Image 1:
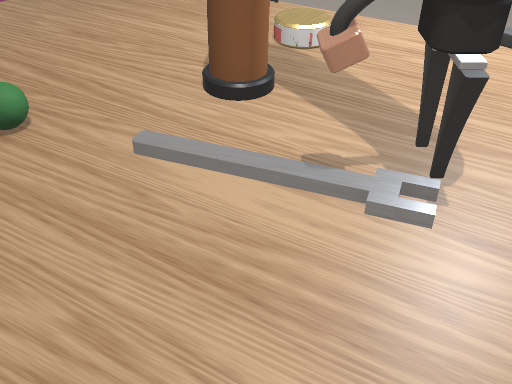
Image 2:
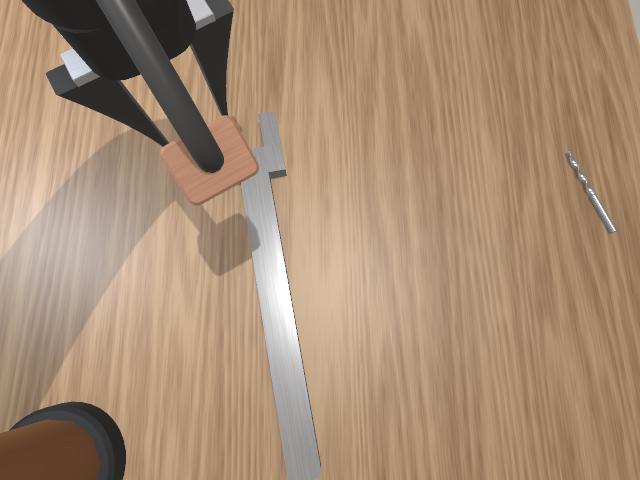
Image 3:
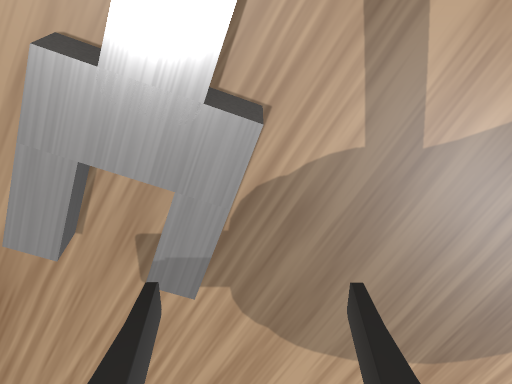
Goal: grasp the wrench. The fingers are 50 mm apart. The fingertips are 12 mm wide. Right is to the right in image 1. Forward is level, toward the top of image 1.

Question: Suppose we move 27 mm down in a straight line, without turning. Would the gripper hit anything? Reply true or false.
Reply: true
